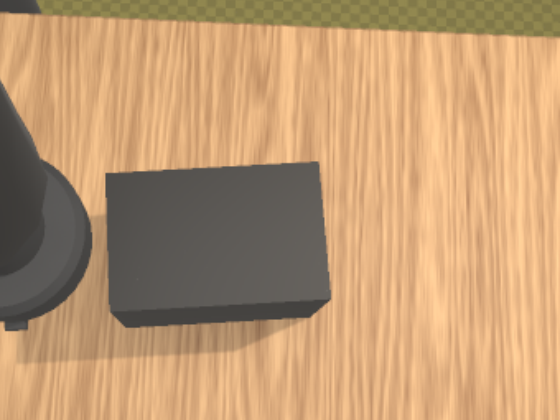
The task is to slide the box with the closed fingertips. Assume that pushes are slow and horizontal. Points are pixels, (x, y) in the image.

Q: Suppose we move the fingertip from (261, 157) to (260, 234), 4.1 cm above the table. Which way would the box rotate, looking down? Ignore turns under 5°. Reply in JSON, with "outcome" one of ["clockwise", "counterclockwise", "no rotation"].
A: {"outcome": "clockwise"}

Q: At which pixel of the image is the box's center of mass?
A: (215, 250)

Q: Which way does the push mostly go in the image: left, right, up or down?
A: down
